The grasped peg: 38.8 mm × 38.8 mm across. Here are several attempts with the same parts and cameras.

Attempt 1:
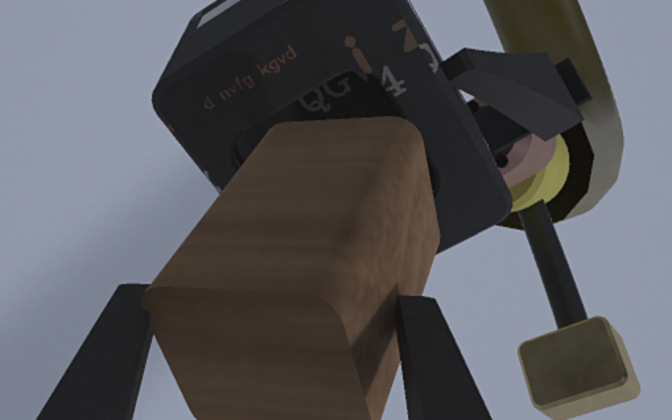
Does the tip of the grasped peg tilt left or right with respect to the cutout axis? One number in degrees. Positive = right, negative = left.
20

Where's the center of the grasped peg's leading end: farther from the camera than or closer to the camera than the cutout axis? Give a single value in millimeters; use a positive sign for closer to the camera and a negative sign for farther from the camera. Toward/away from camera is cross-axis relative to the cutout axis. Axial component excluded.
-0.4

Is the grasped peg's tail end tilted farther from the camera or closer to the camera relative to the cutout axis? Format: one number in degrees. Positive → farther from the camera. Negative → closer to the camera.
5

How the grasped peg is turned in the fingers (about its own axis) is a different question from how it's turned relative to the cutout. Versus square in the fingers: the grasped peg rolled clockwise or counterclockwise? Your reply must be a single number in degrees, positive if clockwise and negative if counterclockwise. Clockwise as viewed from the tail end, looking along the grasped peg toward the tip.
-18

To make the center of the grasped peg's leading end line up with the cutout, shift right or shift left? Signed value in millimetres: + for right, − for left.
-3.6

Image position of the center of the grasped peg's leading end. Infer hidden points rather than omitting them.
(353, 190)

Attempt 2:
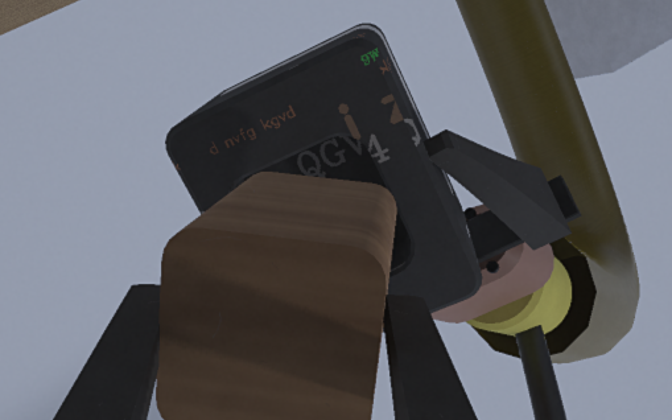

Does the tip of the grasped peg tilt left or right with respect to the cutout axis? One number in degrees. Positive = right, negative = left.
4

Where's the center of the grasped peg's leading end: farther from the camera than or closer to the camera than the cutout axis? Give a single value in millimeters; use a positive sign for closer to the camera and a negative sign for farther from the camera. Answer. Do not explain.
-0.3

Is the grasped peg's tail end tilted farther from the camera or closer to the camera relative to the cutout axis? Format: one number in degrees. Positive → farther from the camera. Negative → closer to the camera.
-5

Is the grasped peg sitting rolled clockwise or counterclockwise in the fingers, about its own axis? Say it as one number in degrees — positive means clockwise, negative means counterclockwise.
2

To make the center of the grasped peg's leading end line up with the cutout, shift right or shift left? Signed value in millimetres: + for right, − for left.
-0.2

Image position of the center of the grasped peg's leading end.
(313, 253)

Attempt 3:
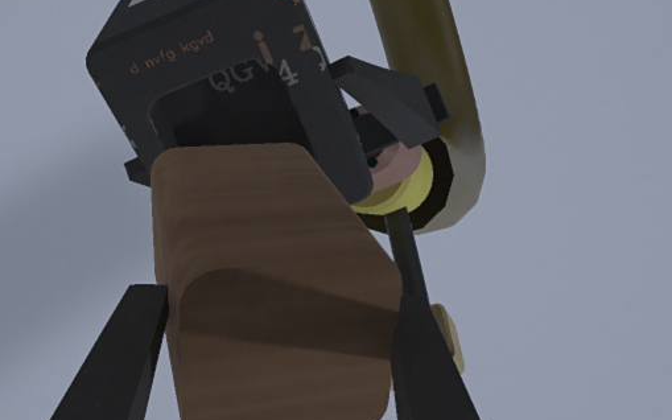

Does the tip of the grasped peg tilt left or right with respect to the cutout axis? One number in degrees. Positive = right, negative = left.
-11

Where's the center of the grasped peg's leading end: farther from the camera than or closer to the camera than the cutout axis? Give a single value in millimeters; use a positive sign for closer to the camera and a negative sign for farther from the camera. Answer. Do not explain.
1.2

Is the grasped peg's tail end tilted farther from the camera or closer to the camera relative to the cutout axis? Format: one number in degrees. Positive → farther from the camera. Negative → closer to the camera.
-5

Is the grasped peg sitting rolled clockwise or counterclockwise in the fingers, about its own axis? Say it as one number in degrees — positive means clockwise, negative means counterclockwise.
-1

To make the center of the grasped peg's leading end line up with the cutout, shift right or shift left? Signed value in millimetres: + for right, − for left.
-0.3

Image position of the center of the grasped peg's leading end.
(233, 219)

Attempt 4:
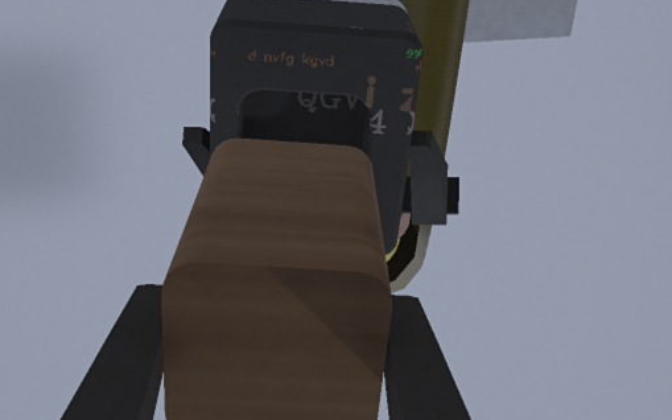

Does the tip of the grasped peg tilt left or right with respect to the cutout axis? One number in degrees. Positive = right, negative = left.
1

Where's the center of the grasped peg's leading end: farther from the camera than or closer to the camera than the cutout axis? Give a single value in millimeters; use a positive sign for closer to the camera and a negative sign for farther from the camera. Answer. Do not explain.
9.0

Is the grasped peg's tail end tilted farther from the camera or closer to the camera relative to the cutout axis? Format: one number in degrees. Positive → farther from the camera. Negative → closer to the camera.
-2

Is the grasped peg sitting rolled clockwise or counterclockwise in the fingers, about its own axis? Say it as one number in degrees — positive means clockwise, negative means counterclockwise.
0

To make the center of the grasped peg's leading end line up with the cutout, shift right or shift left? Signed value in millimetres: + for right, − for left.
2.8

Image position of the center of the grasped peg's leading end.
(289, 215)

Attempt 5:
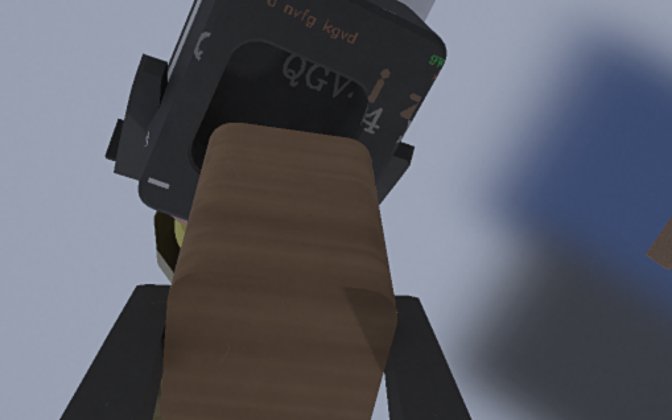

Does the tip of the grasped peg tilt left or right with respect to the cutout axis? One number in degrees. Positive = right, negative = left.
8

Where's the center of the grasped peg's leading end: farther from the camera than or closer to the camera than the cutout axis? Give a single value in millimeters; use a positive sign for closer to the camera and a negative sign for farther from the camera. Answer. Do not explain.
-4.6

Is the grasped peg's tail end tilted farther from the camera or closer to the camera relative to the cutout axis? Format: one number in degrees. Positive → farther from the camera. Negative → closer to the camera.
0

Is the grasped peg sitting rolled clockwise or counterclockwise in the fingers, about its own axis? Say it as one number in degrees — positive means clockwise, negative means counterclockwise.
5

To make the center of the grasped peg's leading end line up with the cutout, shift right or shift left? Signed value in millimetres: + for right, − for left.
3.6

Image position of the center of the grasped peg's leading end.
(283, 201)

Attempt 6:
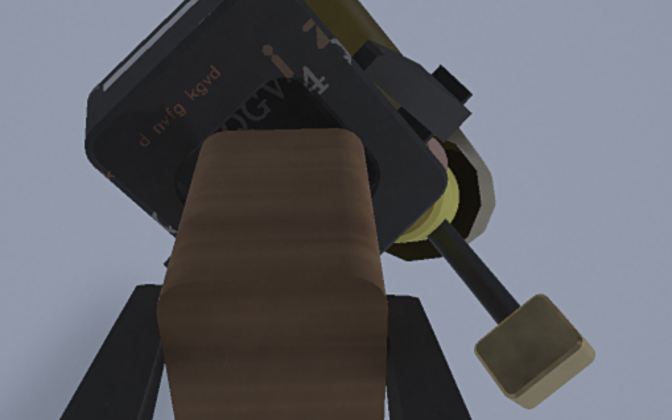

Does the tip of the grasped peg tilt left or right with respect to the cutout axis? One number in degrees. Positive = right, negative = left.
15

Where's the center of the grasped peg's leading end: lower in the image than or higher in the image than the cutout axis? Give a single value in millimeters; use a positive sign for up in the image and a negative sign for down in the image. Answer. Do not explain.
-2.5

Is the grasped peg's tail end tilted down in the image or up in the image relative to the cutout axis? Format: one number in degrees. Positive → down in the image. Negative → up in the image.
12

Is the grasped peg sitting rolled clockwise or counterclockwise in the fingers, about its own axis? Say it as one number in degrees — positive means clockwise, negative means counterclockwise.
-5

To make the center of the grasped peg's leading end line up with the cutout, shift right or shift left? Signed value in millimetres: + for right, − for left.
1.7

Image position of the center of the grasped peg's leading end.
(285, 202)

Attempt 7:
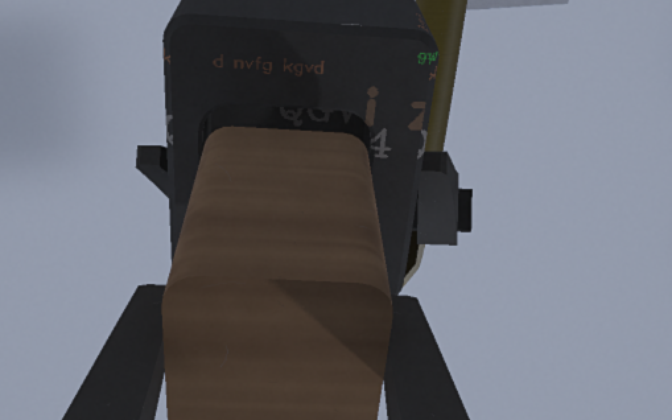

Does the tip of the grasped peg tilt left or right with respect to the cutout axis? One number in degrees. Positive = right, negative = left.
0

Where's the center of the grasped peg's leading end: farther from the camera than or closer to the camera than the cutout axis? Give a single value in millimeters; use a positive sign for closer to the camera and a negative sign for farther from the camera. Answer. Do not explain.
0.0

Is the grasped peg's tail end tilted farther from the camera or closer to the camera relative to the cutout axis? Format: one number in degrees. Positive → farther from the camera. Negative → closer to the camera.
0

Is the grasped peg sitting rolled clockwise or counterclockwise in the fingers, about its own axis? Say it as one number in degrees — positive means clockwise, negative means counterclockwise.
0

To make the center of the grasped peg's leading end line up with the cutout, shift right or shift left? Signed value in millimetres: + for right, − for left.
0.0

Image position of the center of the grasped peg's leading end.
(284, 201)

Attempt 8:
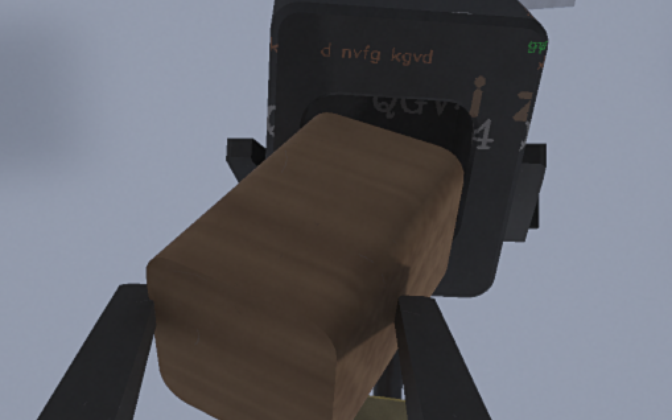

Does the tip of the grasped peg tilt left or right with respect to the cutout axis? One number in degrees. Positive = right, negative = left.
30

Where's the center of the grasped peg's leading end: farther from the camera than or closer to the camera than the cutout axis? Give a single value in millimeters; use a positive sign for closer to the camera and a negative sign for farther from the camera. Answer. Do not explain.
0.6

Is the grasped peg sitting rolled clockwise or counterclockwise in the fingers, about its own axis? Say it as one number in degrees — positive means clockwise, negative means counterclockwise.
-2

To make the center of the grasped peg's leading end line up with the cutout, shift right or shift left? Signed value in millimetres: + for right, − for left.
2.3

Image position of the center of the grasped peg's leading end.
(378, 199)
